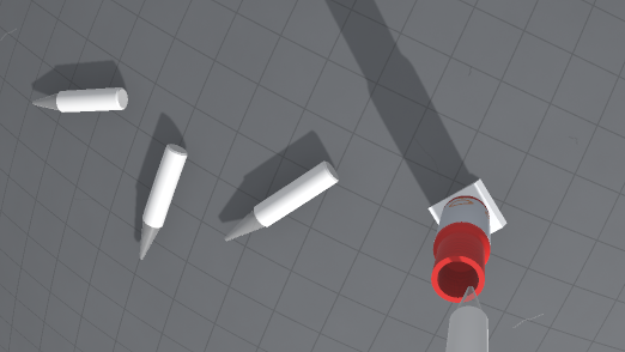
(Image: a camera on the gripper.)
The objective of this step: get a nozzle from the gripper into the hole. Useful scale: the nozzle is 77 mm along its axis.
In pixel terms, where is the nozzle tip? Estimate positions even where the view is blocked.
x=470, y=288
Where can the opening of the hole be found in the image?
x=457, y=279
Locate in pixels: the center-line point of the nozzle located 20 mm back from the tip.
x=469, y=312
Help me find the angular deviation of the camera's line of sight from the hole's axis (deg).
25
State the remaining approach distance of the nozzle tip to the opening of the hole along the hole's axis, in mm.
3.1 mm
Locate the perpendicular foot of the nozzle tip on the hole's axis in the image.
x=457, y=283
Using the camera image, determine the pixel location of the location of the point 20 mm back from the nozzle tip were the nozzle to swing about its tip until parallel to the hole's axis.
x=468, y=311
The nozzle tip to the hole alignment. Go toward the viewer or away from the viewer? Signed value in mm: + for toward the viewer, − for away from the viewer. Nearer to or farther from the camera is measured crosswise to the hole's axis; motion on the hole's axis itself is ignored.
1.9
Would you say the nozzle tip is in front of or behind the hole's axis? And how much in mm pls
1.9 mm behind
